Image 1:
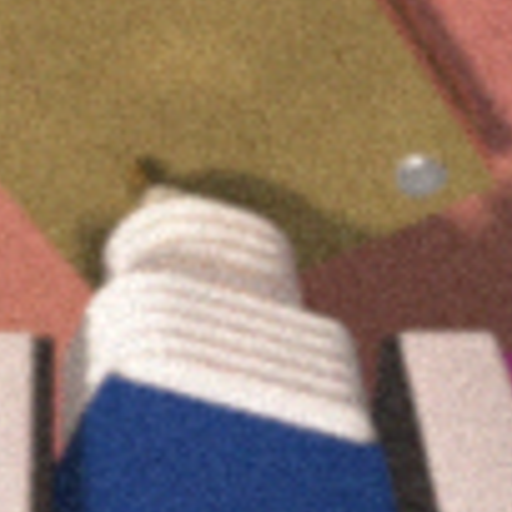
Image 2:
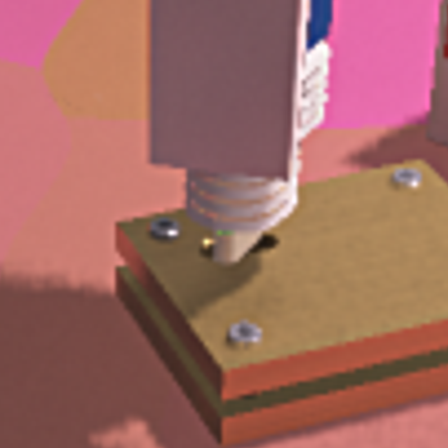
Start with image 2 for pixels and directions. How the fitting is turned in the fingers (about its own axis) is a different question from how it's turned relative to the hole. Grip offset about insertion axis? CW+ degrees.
+21°
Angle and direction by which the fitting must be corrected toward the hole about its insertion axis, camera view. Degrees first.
36° clockwise
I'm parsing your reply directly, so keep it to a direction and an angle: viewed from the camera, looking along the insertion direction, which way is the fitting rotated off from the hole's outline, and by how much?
counterclockwise 36°
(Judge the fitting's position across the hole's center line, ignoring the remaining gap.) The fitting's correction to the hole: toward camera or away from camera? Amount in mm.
Away from camera, 2.2 mm.
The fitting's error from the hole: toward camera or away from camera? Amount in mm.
Toward camera, 2.2 mm.
